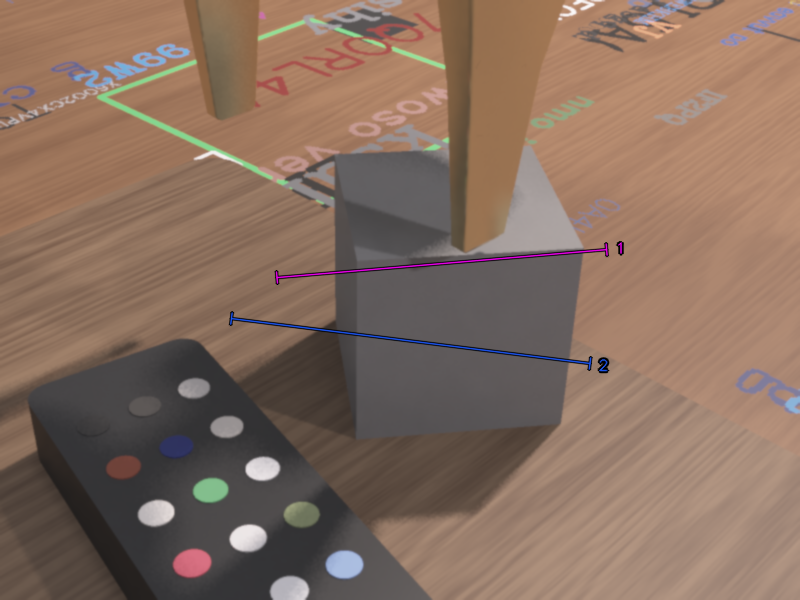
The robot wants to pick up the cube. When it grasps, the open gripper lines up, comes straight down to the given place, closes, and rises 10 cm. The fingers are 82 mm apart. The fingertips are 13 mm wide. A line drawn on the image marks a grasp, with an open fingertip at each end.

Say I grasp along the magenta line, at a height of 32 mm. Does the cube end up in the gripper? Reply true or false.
true
